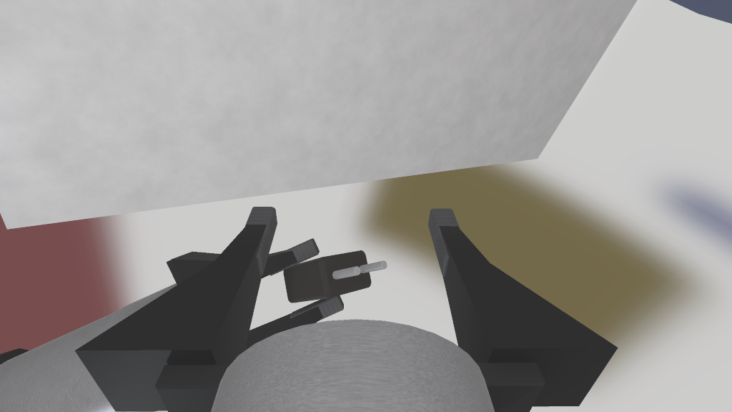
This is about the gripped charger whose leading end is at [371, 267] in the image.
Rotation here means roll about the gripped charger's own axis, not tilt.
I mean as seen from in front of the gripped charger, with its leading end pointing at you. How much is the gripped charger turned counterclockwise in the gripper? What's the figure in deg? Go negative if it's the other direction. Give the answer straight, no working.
-17
